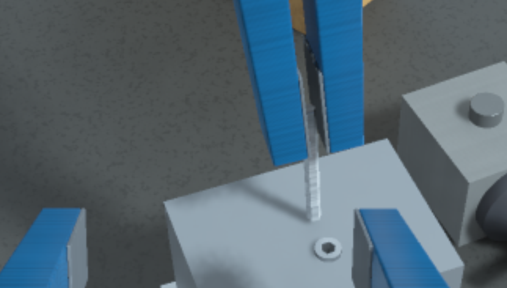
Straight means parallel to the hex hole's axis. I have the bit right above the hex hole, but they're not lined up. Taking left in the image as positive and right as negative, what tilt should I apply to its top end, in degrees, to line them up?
-2°
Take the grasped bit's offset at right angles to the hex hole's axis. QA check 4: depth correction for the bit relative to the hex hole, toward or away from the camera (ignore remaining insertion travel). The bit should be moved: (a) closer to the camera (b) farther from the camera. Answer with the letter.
a
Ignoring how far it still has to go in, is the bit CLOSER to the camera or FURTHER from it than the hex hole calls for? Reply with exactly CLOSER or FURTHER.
FURTHER
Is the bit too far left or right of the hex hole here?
left
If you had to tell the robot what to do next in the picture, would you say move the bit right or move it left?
I'd say move it right.
